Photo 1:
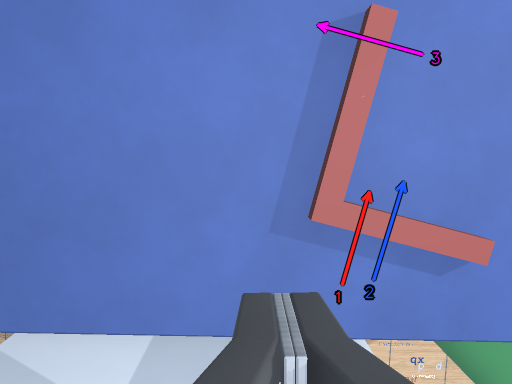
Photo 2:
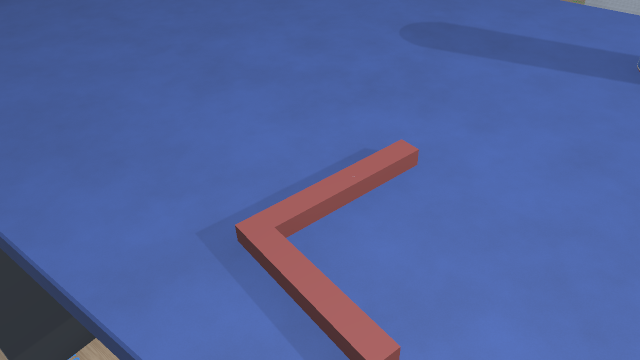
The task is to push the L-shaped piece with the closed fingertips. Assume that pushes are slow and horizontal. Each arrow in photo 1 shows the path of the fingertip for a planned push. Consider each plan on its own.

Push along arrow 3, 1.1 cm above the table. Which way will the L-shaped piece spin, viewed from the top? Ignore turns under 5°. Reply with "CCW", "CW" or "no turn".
CCW

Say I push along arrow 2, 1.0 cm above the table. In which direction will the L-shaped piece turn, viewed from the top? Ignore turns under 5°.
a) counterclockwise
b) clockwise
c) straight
a

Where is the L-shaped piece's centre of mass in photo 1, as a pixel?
(377, 168)
